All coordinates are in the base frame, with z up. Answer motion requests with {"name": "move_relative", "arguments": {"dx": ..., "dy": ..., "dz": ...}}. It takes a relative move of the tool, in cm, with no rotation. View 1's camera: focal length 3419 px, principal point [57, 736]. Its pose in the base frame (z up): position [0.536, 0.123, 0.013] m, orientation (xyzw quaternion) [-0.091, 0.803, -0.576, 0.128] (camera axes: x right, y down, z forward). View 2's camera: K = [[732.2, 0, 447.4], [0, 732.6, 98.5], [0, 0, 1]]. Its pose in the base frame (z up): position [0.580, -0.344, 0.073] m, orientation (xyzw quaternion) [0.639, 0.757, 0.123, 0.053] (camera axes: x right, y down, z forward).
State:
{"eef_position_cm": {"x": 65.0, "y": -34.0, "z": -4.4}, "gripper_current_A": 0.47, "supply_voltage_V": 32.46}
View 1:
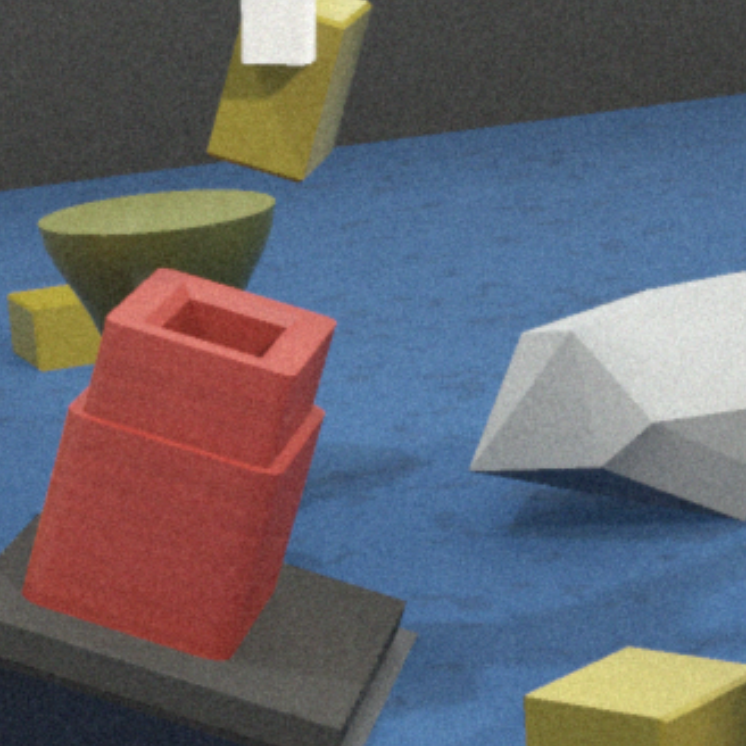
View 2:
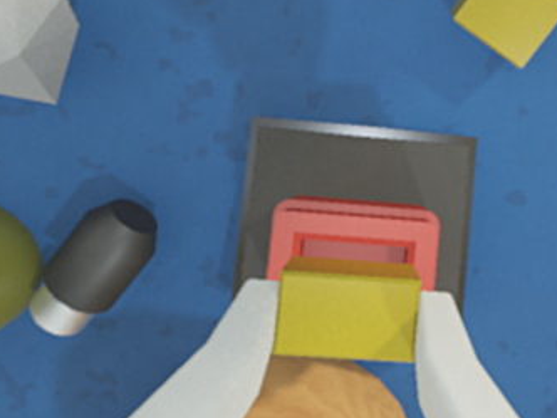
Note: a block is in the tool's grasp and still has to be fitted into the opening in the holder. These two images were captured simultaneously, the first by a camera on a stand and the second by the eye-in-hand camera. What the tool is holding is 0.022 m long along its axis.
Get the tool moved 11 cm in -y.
{"name": "move_relative", "arguments": {"dx": 0.0, "dy": -11.0, "dz": 0.0}}
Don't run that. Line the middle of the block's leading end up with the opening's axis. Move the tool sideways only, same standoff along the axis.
{"name": "move_relative", "arguments": {"dx": 0.0, "dy": 0.0, "dz": 0.0}}
